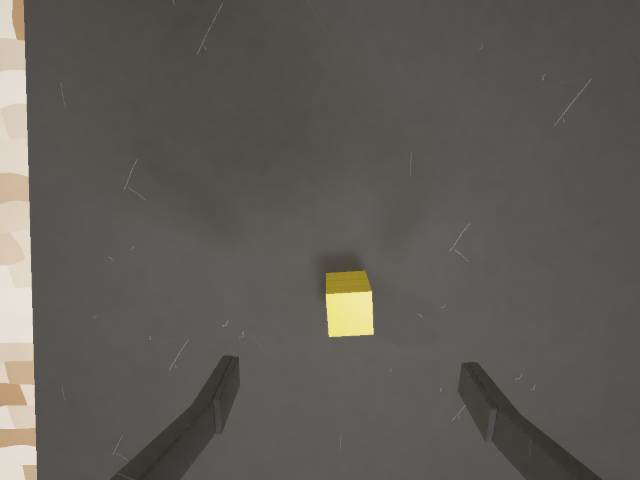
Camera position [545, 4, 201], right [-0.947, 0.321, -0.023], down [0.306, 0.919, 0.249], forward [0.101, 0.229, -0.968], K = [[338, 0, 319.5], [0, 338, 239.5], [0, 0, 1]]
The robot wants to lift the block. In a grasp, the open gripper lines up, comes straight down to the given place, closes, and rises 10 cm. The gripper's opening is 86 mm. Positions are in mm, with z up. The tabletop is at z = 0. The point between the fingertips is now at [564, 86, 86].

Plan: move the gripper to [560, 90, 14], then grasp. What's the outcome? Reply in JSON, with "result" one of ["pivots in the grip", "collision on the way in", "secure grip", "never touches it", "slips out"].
{"result": "secure grip"}

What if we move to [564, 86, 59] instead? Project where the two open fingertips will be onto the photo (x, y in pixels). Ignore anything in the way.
[253, 335] and [437, 340]

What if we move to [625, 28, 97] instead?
[1, 297] and [252, 303]

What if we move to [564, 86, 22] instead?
[267, 302] and [417, 305]
